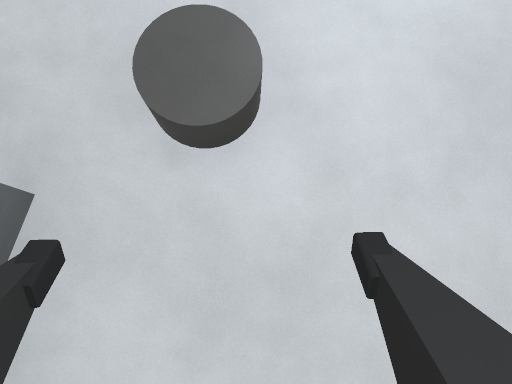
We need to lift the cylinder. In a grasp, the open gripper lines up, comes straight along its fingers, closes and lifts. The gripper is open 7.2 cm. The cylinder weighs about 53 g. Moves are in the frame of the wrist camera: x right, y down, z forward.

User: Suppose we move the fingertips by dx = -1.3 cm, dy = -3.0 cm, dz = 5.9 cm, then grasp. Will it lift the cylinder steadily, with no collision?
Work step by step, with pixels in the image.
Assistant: Open fingertips: [97, 150] and [283, 147]
Their height above the table: 2.2 cm
Way in: clear.
Between the pads: nothing. They close 0.6 cm to the side of it.
Answer: No

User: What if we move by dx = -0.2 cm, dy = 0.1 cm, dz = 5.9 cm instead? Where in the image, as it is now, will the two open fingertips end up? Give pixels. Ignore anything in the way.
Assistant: [126, 231] and [312, 227]

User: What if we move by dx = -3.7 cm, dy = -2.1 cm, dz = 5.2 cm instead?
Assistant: [26, 175] and [220, 171]

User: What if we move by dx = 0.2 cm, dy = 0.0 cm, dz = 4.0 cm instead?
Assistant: [120, 234] and [330, 229]

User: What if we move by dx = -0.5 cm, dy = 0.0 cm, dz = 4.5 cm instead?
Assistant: [107, 232] and [310, 228]

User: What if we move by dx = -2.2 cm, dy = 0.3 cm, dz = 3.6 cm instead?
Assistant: [46, 243] and [262, 238]
